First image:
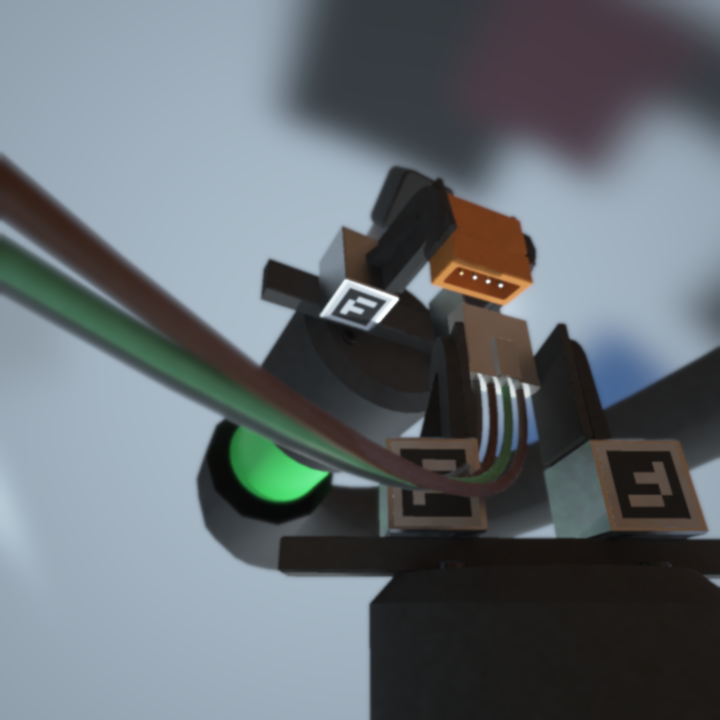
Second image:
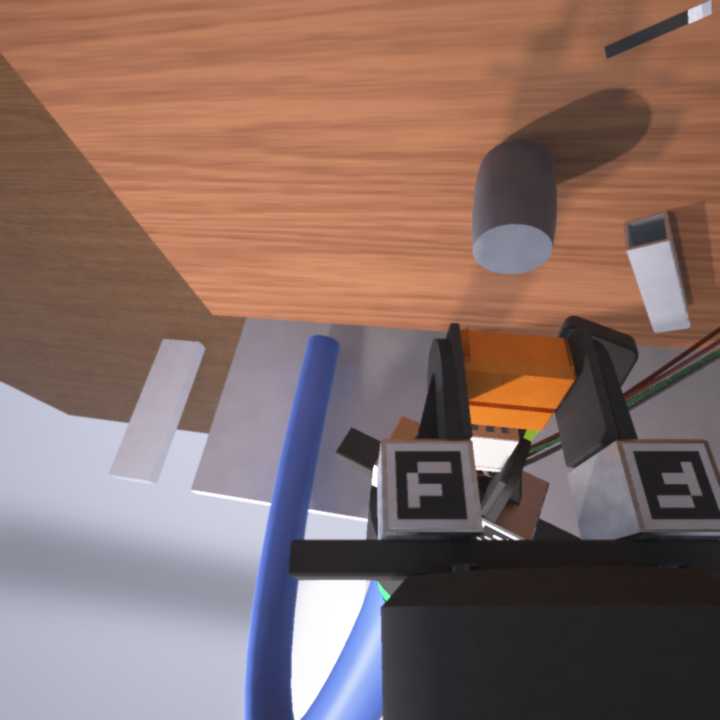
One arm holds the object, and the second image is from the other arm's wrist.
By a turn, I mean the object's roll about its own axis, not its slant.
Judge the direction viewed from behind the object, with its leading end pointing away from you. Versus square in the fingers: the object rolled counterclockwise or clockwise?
Clockwise
